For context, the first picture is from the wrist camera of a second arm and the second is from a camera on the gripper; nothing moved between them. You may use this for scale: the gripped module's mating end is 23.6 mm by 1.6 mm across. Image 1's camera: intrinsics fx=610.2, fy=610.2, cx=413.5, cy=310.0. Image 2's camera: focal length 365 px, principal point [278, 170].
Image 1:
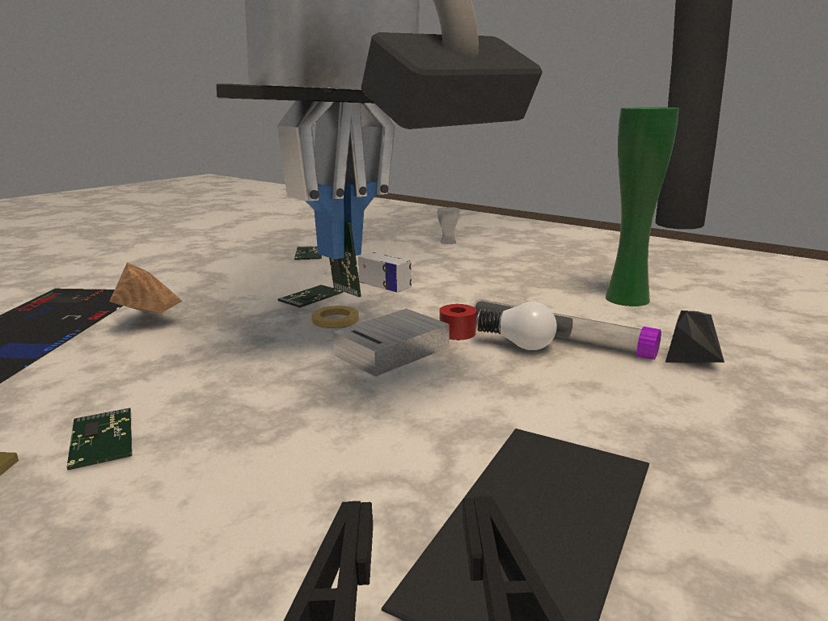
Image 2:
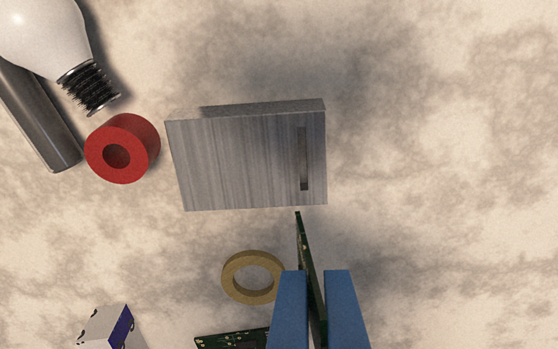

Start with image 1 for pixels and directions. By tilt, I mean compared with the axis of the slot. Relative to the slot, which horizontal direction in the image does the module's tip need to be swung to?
Left
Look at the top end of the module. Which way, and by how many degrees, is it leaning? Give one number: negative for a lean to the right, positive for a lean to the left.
+5°
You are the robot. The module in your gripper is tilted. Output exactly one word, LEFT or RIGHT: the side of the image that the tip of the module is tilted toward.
RIGHT
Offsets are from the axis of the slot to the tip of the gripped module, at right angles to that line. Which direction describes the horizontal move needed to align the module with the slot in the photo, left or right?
Right
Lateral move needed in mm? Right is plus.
9.3 mm
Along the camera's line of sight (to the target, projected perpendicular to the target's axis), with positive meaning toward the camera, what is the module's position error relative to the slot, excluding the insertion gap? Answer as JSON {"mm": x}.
{"mm": -17.7}
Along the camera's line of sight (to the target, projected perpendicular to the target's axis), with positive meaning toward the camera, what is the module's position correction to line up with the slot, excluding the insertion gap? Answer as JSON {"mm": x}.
{"mm": 17.7}
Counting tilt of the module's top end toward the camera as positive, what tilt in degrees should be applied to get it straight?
-3°
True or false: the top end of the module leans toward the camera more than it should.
True
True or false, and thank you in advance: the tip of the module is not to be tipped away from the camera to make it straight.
True
